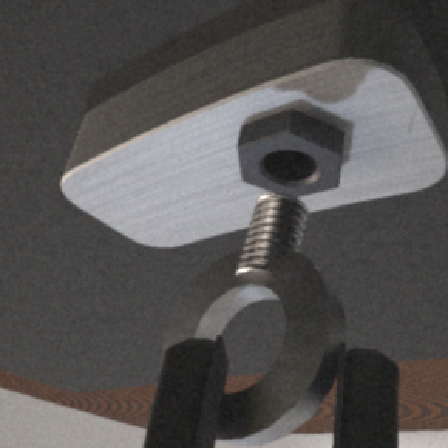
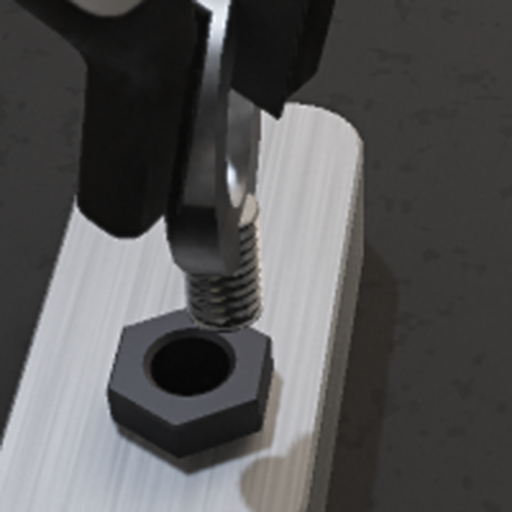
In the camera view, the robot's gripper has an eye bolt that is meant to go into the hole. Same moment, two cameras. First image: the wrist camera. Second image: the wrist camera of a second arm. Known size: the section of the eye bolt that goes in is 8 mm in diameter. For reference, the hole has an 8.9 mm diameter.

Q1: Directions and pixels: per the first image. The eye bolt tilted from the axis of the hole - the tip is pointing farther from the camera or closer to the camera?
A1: closer
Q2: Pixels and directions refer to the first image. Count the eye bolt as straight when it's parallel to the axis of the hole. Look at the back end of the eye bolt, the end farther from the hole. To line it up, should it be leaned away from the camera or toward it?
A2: Toward it
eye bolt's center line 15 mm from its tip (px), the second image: (217, 182)
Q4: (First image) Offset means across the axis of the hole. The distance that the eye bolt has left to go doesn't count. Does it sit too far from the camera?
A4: No.
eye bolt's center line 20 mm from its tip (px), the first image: (249, 334)
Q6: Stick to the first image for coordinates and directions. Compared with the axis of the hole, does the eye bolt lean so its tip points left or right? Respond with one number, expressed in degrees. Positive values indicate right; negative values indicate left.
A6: 7
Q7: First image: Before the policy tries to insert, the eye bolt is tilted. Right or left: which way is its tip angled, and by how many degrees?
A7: Right, 7 degrees
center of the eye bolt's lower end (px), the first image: (283, 206)
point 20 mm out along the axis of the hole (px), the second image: (170, 221)
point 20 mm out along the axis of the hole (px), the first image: (275, 275)
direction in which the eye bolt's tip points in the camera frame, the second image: [-0.01, 0.68, 0.74]
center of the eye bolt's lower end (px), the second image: (224, 310)
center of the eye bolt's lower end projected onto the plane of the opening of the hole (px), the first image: (291, 144)
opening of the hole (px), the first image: (289, 168)
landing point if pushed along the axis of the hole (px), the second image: (232, 389)
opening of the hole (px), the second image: (189, 361)
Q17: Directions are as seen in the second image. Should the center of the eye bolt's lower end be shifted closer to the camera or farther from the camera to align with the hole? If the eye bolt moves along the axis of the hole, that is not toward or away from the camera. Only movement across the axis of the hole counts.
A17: farther
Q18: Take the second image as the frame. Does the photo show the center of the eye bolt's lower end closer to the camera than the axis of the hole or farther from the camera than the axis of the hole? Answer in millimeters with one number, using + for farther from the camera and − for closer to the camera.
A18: -4.7
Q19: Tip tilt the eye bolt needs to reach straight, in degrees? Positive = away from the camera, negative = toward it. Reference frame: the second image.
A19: +8°
